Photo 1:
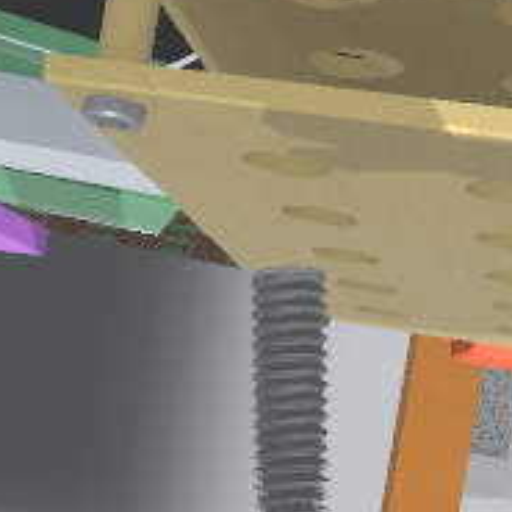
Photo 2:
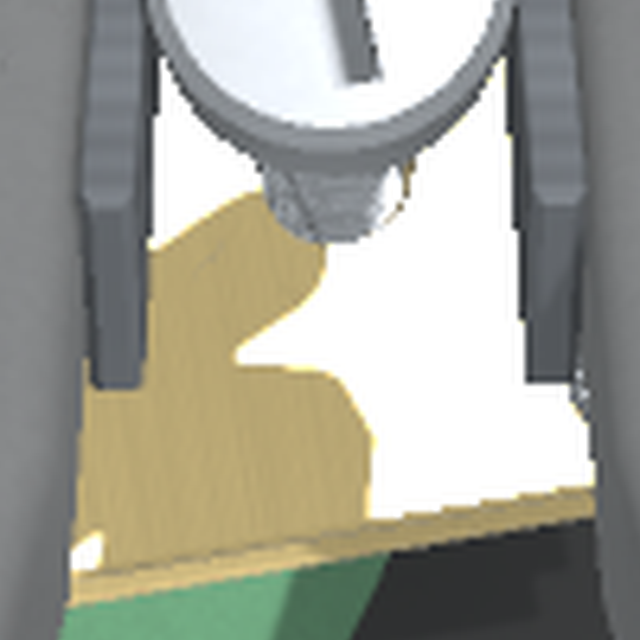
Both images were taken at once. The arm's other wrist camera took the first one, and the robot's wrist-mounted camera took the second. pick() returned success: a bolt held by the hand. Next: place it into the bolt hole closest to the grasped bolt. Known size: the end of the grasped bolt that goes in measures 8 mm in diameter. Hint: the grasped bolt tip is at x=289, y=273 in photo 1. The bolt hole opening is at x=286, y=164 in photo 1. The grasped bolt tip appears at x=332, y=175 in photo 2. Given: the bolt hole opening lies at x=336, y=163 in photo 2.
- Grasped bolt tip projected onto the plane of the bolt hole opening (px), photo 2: x=297, y=217
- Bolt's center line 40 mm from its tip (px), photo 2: x=331, y=30
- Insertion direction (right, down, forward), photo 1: [0.17, -0.99, 0.02]
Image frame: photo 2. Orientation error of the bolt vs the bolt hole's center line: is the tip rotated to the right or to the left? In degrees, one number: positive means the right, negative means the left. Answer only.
10
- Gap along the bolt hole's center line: 12 mm
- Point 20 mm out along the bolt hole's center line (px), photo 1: x=253, y=355
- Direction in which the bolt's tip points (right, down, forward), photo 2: [0.00, 0.35, 0.94]
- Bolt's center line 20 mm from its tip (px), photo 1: x=290, y=472
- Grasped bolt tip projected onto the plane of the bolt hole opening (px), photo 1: x=308, y=160
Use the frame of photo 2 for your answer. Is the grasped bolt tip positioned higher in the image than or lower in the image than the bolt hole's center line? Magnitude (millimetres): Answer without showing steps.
Lower, 3 mm
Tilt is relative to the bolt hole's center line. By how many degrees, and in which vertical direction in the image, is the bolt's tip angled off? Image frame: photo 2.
3° up
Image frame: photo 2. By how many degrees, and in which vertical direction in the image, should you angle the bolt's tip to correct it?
3° down
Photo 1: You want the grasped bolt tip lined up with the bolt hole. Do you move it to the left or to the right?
Left
